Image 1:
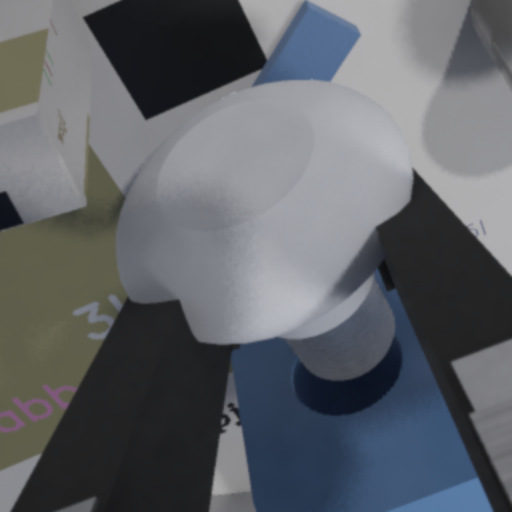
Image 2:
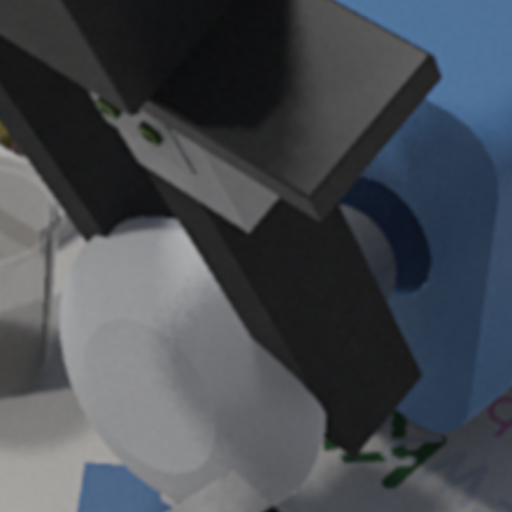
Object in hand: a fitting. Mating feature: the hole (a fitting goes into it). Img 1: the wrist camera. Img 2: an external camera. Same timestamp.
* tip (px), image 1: (346, 335)
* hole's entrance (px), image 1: (346, 365)
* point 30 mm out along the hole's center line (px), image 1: (305, 274)
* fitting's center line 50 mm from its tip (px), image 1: (256, 195)
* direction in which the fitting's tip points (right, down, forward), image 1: [0.35, 0.64, 0.69]
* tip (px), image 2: (349, 257)
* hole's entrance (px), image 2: (379, 237)
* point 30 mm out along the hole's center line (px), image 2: (271, 312)
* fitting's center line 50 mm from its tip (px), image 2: (183, 372)
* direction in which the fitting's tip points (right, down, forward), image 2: [0.64, -0.46, 0.62]
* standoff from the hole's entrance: 5.4 mm
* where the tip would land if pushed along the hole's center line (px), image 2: (367, 244)
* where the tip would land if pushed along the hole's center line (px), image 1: (353, 350)
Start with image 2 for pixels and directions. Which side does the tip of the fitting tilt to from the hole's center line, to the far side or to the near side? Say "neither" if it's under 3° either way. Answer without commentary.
far side
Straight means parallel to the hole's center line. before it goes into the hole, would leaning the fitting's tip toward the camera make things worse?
no
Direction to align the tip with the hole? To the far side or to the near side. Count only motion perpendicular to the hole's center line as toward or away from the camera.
near side
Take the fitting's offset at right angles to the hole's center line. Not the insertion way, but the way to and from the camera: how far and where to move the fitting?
4.2 mm closer to the camera
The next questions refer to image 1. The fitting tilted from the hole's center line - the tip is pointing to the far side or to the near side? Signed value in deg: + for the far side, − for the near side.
7
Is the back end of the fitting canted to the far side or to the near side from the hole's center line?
near side
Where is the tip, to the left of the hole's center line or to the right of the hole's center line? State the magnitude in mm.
right, 2.9 mm
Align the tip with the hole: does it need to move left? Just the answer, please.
yes
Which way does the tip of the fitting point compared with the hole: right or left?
Right
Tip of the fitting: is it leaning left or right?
Right.
